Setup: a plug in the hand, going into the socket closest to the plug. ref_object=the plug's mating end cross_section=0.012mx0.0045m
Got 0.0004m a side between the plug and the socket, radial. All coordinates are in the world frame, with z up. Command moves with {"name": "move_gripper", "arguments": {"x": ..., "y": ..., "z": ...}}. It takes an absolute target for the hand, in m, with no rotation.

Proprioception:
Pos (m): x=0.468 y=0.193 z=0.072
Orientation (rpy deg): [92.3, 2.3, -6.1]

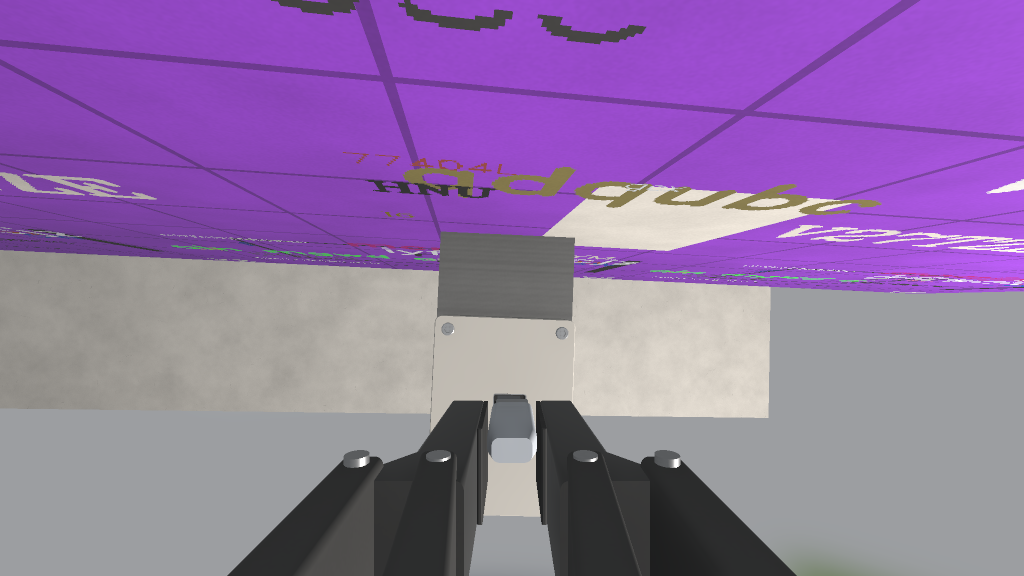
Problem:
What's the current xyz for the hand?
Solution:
x=0.468 y=0.193 z=0.072
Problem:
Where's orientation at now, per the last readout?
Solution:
[92.3, 2.3, -6.1]
